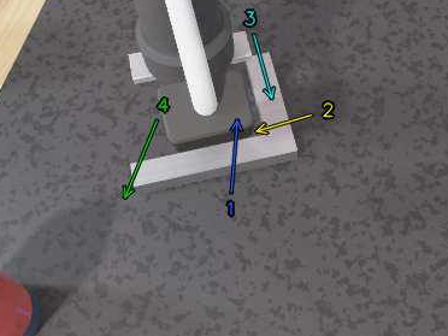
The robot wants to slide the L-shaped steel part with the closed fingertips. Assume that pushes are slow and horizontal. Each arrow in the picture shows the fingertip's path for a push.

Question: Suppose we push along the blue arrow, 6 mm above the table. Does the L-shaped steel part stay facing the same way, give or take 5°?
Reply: Yes.
